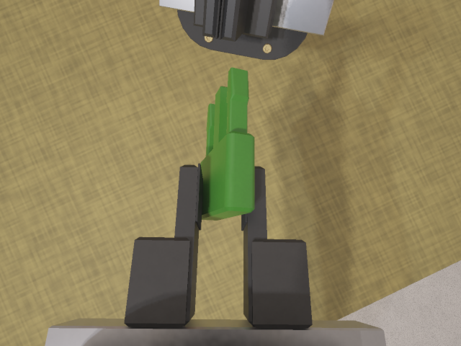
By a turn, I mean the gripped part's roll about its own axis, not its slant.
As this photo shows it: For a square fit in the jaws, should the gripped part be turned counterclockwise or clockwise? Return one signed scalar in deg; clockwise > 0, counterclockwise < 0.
-17
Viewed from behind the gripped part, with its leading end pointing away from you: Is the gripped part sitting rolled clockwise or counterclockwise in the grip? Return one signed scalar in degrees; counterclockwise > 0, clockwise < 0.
-17
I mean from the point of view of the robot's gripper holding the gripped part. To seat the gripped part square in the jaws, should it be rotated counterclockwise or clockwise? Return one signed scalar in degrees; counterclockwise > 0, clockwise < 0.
17
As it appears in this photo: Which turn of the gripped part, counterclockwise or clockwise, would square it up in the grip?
Counterclockwise
